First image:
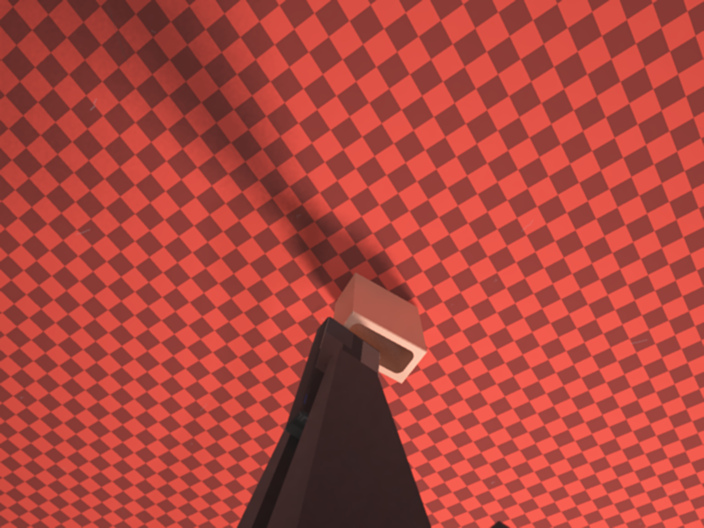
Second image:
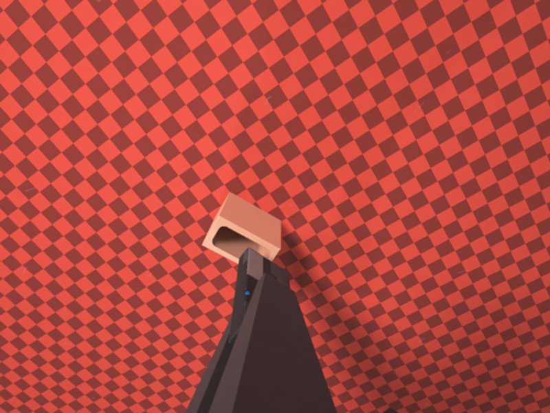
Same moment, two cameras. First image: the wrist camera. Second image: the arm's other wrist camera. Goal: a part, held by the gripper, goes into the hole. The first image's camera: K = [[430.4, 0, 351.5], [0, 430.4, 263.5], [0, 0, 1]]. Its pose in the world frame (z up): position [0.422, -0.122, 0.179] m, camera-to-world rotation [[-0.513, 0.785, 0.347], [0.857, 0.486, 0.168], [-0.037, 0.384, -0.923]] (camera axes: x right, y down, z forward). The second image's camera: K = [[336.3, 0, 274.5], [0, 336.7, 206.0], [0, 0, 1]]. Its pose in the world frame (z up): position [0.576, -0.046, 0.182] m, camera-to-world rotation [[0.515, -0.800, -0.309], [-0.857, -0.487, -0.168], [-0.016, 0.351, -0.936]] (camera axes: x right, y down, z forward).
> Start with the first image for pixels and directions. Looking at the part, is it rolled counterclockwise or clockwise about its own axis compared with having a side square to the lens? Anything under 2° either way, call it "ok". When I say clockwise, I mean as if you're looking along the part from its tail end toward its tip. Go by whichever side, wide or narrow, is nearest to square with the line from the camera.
Clockwise

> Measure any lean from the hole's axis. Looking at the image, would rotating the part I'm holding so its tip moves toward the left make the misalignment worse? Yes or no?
No

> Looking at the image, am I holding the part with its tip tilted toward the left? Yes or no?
No

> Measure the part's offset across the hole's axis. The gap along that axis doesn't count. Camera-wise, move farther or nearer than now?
Farther

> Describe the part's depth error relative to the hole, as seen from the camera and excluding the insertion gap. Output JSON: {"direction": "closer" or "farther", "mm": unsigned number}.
{"direction": "closer", "mm": 6.7}

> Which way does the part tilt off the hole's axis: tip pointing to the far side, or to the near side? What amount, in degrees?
Far side, 2°

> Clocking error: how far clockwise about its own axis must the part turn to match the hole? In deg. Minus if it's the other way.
-6

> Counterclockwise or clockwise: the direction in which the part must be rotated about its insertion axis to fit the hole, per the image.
counterclockwise

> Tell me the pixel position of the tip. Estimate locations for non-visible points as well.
(348, 341)

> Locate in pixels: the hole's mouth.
(378, 349)

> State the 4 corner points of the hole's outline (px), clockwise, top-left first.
(355, 320), (417, 354), (399, 375), (339, 343)

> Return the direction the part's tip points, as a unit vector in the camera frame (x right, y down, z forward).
[0.09, -0.35, 0.93]

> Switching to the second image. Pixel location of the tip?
(264, 265)

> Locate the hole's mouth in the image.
(241, 247)

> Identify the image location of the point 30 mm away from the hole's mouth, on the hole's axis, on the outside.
(233, 282)

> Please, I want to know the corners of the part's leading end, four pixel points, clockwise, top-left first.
(248, 247), (288, 272), (278, 282), (239, 258)

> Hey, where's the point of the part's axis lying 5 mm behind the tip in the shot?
(264, 271)

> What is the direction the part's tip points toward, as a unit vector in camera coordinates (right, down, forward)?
[-0.03, -0.38, 0.92]

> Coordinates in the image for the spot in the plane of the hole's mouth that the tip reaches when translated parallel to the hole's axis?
(264, 259)

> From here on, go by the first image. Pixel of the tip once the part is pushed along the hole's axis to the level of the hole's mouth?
(349, 333)

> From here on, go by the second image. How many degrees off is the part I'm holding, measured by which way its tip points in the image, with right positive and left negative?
-3°

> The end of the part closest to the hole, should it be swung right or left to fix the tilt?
It should be swung right.
